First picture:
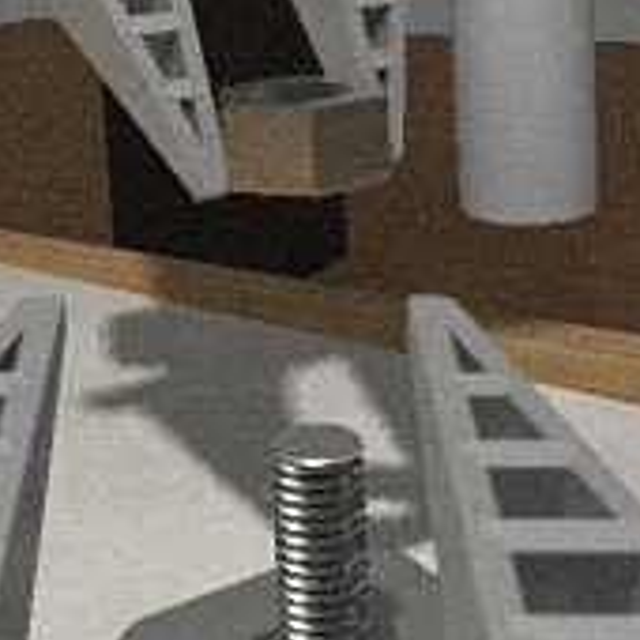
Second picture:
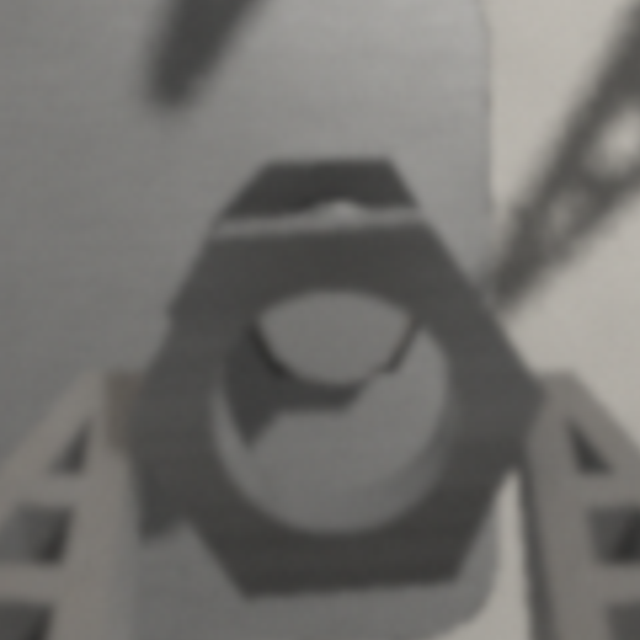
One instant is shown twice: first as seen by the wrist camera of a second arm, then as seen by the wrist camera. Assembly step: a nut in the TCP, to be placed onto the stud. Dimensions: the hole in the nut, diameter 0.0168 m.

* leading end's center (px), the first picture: (304, 174)
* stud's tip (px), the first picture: (316, 441)
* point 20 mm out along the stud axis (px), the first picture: (310, 327)
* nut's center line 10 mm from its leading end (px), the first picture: (301, 113)
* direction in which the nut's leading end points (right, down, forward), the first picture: [0.05, 0.98, 0.19]
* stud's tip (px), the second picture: (333, 308)
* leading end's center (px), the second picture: (334, 382)
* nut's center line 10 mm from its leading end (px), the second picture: (334, 404)
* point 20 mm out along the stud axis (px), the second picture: (334, 336)
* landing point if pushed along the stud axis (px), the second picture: (332, 308)
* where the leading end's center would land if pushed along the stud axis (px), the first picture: (316, 440)
